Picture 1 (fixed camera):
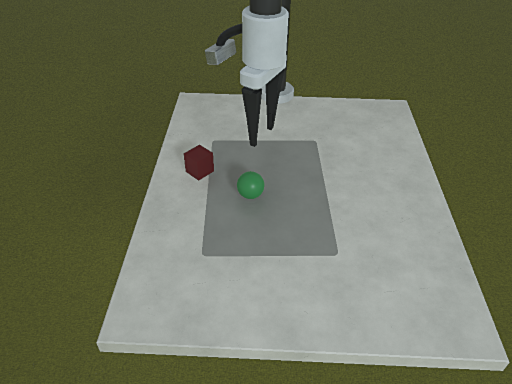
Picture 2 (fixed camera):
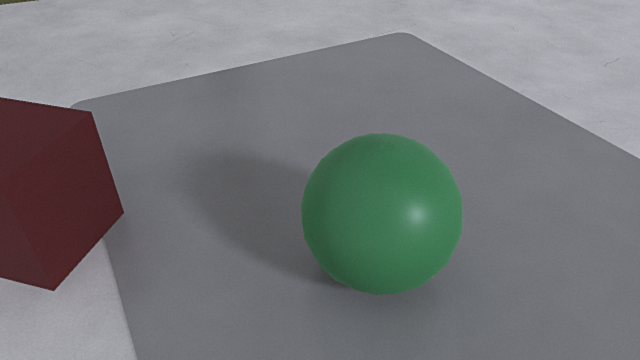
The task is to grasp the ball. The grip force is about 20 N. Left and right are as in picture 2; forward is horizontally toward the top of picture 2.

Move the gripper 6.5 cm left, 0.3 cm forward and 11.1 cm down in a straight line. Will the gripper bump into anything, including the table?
No.
